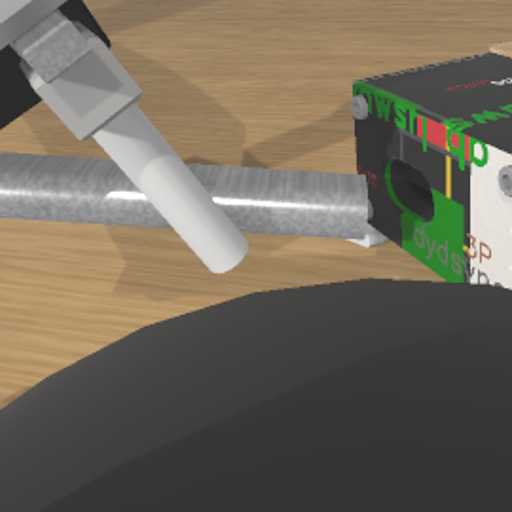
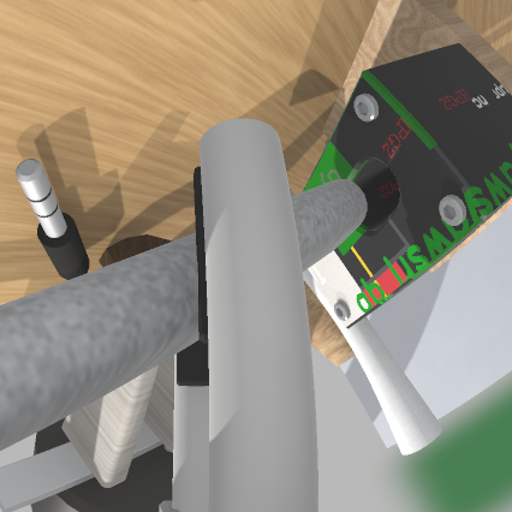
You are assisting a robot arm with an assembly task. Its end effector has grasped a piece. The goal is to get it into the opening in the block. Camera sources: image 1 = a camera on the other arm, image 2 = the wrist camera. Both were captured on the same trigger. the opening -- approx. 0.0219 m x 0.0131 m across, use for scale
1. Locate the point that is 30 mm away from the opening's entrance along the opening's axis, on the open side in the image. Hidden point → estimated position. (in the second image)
[271, 249]
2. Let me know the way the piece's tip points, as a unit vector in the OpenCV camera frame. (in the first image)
[1.00, 0.06, 0.02]
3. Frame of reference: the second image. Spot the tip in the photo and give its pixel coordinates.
[330, 217]
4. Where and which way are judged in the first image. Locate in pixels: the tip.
[364, 206]
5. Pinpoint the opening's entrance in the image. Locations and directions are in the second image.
[368, 198]
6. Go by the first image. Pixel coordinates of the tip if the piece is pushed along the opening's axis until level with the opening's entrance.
[408, 194]
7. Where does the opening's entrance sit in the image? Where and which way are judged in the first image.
[405, 190]
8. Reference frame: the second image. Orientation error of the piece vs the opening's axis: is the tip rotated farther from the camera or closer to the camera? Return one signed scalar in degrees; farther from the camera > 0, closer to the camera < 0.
28
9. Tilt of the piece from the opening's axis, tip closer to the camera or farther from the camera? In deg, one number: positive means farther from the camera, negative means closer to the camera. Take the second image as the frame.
28
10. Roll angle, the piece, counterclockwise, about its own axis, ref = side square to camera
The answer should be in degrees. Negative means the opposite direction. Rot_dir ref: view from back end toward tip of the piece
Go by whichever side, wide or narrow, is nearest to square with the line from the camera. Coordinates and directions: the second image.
16
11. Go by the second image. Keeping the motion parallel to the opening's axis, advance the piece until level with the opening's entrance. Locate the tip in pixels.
[365, 199]
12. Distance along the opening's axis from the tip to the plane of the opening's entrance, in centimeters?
1.20 cm
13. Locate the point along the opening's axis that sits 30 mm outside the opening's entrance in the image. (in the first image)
[292, 222]
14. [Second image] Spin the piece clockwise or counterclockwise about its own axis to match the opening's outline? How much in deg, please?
0 deg
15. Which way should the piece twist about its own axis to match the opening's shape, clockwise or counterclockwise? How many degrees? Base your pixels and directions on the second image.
0 deg
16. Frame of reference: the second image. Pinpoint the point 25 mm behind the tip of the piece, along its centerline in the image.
[277, 246]
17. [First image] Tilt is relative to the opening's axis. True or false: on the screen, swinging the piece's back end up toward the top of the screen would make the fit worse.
True
